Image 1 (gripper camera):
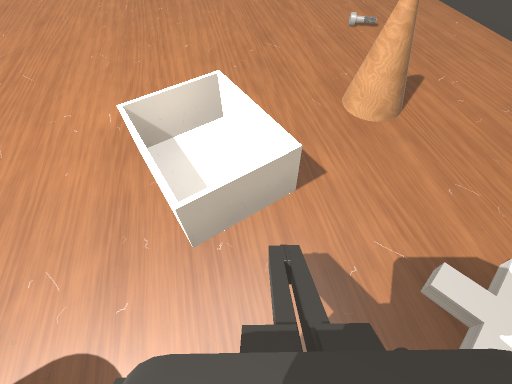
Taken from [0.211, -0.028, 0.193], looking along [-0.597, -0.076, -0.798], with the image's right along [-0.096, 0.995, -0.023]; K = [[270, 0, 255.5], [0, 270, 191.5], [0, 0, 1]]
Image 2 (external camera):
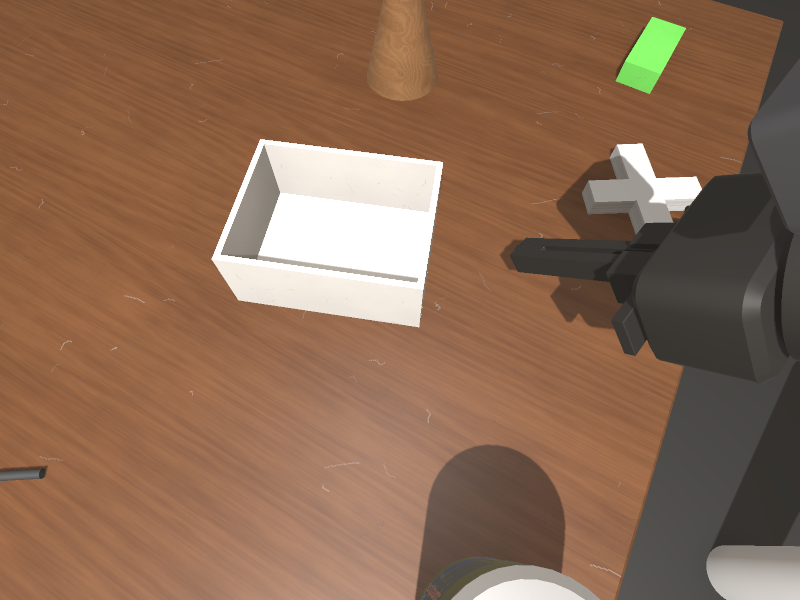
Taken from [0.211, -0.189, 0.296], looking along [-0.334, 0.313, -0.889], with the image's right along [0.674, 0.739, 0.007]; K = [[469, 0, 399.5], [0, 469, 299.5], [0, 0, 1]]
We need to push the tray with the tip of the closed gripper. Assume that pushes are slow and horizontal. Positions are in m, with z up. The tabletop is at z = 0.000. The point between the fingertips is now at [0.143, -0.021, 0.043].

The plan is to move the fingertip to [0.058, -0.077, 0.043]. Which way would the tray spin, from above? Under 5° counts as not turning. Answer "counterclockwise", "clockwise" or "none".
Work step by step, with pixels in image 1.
The push goes from [283, 254] to [216, 149].
In image 1, it goes mostly up.
The center of mass is at [208, 154]. Projected to the push's height, it's at [204, 135].
The push's line passes through the center of mass.
Pushing up, through the center of mass, slides it with almost no turn.
Answer: none

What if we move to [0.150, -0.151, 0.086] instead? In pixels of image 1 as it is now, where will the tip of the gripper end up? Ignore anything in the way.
[20, 208]

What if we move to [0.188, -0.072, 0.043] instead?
[181, 328]
